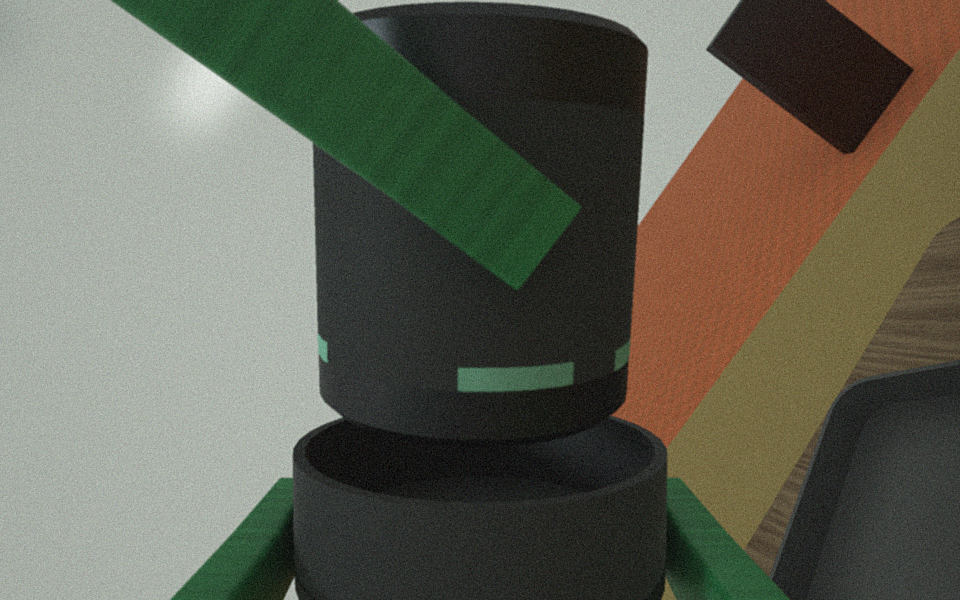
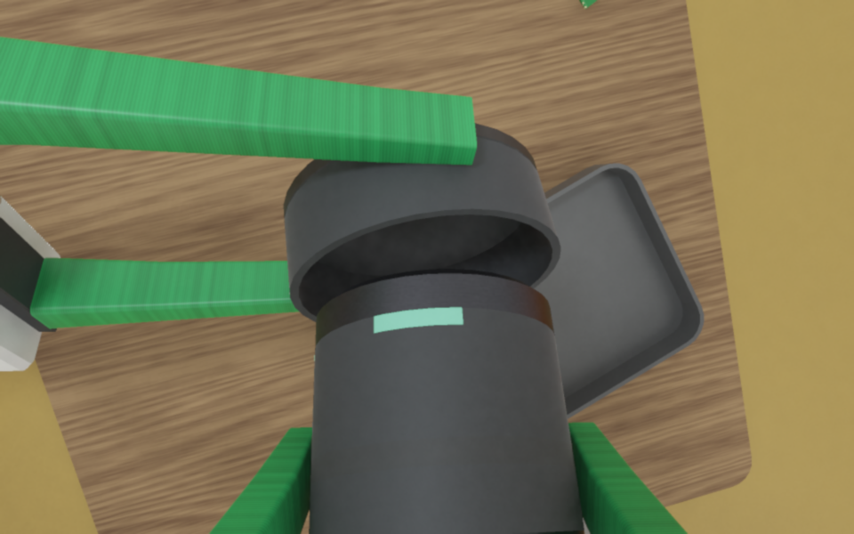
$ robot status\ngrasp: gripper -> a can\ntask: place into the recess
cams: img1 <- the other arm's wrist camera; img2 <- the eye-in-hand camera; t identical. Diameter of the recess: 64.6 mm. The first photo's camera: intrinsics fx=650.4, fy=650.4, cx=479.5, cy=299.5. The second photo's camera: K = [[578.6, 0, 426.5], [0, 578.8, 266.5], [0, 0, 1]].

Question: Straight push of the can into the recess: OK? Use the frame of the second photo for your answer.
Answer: No. Swing the can's back end 7° to the right, pivoting on its leading end. Then push it straight in.
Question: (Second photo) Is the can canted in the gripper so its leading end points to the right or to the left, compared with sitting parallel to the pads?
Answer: Left
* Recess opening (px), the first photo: (480, 439)
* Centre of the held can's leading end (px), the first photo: (473, 391)
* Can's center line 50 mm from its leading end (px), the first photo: (478, 117)
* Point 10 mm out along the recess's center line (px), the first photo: (480, 387)
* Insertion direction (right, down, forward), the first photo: [0.00, 1.00, 0.06]
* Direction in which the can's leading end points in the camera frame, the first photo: [-0.02, 0.98, 0.18]
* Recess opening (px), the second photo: (427, 282)
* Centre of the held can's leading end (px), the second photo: (433, 314)
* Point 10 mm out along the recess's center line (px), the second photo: (434, 318)
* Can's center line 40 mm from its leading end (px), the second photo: (443, 487)
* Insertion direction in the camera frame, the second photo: [-0.17, -0.89, 0.43]
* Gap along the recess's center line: 0.9 cm
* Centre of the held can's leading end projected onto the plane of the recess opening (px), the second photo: (426, 280)
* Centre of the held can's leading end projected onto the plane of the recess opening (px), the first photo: (473, 439)
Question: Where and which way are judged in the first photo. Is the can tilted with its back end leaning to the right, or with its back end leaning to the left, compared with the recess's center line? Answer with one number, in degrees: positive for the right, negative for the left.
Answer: 1
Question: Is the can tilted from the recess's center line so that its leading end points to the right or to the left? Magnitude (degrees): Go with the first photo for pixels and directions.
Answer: Left, 1°
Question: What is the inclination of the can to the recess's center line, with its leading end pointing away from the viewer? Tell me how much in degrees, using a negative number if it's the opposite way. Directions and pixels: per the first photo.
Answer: 7
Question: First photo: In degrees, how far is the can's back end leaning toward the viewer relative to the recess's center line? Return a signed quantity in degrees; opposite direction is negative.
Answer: 7
